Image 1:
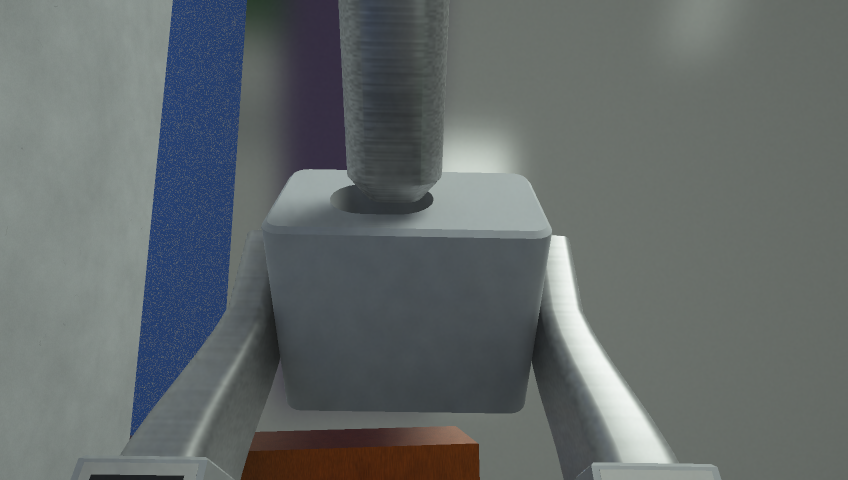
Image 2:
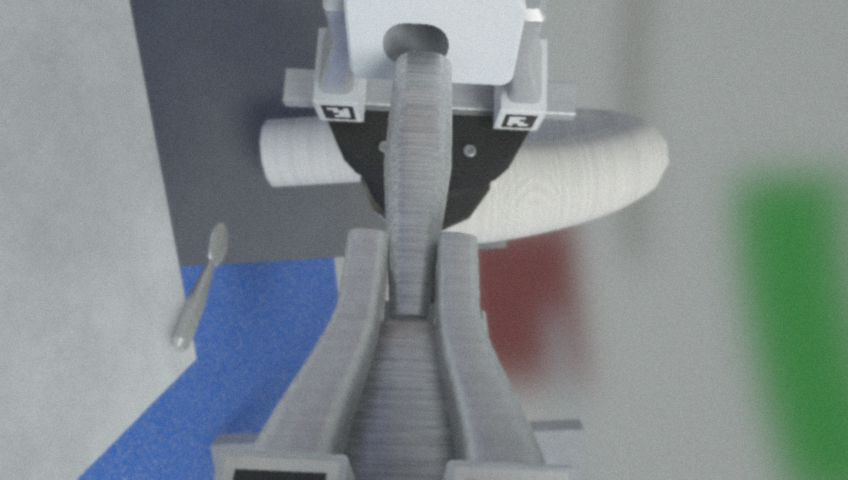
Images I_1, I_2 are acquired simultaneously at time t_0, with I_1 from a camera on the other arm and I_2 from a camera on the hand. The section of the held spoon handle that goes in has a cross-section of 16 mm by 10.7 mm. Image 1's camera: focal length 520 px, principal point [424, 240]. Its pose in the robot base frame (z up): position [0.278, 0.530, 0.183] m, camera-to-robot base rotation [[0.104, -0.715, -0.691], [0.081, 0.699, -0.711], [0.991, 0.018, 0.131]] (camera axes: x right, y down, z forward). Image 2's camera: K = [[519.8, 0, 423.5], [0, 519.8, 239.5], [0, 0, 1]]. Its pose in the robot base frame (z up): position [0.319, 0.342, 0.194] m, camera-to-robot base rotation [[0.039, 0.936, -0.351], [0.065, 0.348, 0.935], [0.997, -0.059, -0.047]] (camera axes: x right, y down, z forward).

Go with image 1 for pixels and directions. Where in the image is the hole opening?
[382, 198]

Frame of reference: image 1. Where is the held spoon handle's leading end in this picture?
[394, 195]

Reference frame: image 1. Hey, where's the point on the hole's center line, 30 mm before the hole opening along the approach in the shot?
[378, 16]

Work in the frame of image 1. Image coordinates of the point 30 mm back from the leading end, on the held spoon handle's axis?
[393, 4]

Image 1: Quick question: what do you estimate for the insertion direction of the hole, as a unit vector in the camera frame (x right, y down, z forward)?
[-0.02, 0.88, 0.48]

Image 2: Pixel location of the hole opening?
[415, 45]

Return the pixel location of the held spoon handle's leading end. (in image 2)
[423, 60]

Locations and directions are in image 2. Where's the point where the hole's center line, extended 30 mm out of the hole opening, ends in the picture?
[410, 117]

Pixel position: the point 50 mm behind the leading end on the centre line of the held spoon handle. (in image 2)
[415, 195]

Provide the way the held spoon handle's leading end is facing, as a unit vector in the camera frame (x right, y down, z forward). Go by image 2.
[0.04, -0.81, 0.59]

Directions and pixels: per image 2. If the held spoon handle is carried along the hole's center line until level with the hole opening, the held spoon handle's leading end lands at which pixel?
[424, 55]

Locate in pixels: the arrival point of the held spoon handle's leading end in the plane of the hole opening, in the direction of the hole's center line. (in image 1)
[394, 205]

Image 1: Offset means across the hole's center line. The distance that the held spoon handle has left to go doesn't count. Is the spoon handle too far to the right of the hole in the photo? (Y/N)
Y

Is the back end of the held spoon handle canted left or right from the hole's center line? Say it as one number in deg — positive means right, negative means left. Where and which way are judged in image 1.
0

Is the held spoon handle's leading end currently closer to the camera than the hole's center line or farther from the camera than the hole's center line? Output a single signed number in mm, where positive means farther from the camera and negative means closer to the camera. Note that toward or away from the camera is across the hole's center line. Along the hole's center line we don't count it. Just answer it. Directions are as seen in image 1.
-3.3

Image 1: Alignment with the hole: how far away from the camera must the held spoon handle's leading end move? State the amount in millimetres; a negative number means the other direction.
3.3

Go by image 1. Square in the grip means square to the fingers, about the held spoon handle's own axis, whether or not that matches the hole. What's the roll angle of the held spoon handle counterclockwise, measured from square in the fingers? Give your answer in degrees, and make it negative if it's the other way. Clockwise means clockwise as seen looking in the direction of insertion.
0

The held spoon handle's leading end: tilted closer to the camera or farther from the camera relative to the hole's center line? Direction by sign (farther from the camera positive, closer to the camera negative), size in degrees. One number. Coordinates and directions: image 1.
0
